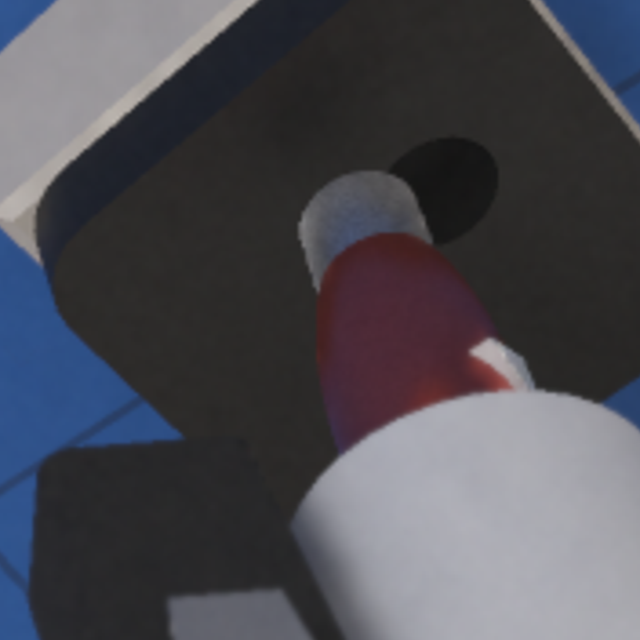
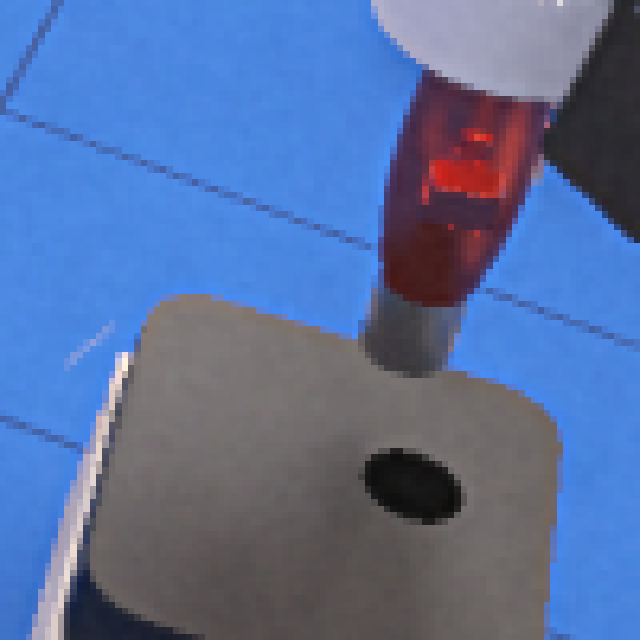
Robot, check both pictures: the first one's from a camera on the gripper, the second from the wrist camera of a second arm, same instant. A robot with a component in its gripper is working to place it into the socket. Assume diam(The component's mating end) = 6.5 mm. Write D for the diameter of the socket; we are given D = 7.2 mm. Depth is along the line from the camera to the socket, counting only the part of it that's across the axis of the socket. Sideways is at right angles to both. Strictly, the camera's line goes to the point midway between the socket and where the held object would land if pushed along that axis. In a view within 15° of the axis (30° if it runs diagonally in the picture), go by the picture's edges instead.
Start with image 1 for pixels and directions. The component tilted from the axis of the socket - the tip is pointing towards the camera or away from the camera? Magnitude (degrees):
Towards, 0.8 degrees
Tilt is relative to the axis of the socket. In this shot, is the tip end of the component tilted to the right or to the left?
It's tilted to the right.
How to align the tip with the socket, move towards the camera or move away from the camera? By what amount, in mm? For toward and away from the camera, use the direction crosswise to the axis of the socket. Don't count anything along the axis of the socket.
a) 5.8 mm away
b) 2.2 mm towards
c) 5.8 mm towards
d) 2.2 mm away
a
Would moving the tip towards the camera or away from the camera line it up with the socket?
Away
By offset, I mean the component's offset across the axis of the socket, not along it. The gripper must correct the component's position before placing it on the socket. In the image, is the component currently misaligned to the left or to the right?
To the left
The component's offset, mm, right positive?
-4.3 mm
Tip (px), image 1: (357, 219)
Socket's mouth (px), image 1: (436, 193)
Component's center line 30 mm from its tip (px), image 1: (479, 563)
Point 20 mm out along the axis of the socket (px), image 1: (547, 374)
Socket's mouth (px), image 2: (413, 486)
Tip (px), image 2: (404, 347)
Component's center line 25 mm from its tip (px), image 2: (496, 60)
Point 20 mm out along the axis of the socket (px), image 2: (512, 276)
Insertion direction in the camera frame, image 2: [-0.13, 0.72, 0.68]
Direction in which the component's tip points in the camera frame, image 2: [-0.05, 0.74, 0.67]
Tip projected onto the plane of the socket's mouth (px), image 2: (374, 413)
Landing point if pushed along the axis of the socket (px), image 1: (327, 164)
